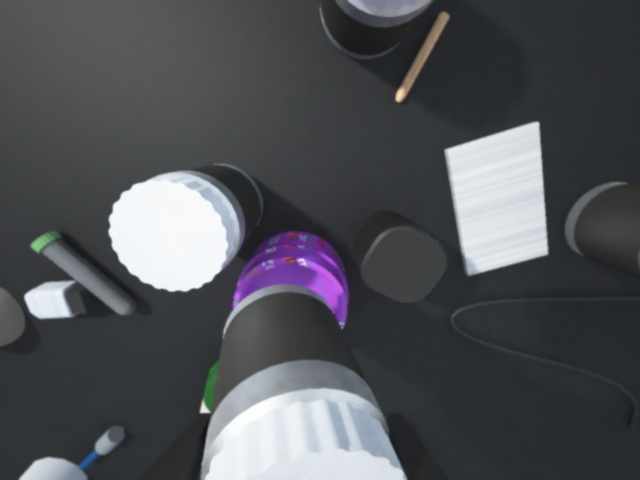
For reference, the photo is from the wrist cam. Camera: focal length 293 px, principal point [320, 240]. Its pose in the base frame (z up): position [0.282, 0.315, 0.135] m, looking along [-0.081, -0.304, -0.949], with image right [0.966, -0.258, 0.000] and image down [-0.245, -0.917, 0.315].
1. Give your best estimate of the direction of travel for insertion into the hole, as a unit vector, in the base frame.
[0.00, 0.00, -1.00]

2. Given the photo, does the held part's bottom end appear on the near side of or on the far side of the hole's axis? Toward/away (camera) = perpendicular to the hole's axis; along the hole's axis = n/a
near side

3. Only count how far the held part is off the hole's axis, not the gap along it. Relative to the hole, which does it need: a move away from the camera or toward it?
away

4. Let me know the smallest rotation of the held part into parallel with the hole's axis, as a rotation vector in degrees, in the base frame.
[-3, -12, 0]

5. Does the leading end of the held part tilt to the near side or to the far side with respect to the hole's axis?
far side

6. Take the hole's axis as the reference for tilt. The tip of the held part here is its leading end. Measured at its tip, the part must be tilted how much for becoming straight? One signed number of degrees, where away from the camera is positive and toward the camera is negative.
-3°

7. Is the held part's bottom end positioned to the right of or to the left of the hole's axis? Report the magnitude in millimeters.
left, 2.1 mm

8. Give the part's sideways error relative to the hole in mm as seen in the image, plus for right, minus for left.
-2.1 mm

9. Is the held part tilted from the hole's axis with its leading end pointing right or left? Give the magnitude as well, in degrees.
left, 12°

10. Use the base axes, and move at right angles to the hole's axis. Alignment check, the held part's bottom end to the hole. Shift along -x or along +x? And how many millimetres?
-x, 1.8 mm

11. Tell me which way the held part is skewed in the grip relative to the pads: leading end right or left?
left

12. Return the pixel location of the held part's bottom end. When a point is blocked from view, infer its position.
[282, 332]

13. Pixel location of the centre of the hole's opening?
[290, 310]

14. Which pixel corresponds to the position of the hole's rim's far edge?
[283, 349]

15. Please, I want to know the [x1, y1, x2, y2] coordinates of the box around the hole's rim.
[242, 266, 338, 350]

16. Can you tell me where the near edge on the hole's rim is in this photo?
[298, 266]

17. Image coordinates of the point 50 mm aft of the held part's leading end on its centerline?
[297, 436]

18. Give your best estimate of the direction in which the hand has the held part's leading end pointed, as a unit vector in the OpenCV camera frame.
[-0.21, -0.30, 0.93]

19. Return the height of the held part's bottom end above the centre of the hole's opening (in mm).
32.1 mm

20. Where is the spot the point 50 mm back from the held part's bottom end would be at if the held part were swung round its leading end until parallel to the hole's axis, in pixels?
[260, 441]

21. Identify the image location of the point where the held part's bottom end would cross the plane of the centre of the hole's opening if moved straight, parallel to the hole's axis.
[289, 296]
